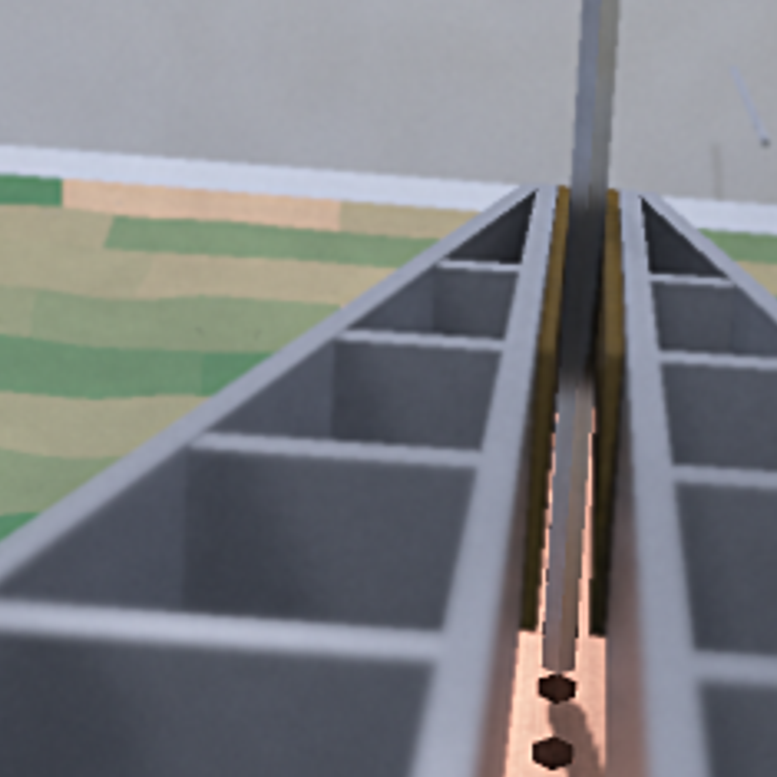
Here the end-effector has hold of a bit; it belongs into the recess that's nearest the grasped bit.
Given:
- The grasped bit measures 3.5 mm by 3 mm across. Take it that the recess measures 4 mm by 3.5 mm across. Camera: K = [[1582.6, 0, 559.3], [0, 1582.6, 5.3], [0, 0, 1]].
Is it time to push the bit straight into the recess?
Yes. It's lined up and straight, so guide it straight in.
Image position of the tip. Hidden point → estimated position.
[558, 664]
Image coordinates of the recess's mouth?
[556, 688]
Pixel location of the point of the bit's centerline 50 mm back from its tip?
[591, 147]
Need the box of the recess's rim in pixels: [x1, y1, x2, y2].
[536, 673, 576, 703]
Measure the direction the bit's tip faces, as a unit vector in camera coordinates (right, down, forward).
[-0.05, 0.95, 0.30]
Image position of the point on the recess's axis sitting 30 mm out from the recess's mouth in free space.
[575, 395]
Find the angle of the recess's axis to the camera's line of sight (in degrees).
49 degrees
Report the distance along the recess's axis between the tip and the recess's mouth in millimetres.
2.6 mm
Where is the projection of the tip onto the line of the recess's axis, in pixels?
[558, 664]
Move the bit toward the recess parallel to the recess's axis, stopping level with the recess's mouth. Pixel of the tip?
[556, 688]
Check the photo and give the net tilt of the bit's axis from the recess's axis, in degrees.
0 degrees
